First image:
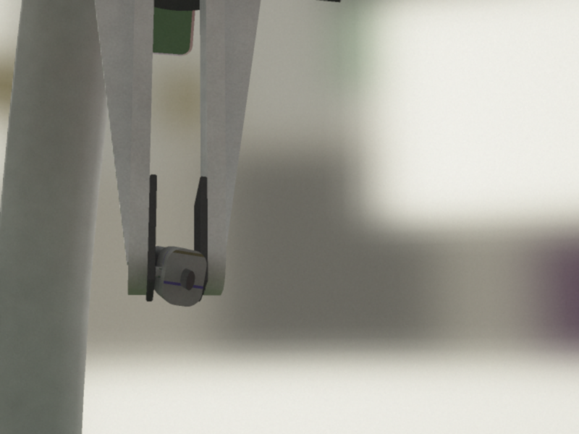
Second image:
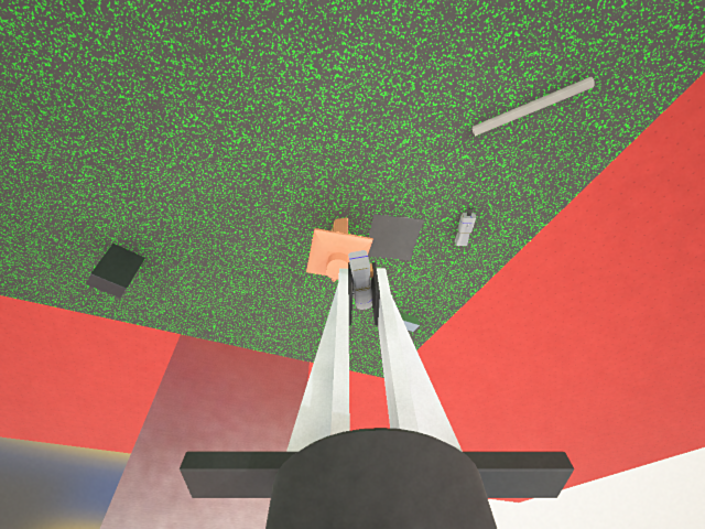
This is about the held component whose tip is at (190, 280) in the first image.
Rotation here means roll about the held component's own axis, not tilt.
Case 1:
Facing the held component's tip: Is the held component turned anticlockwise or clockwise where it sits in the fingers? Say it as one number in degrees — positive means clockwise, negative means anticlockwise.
+8
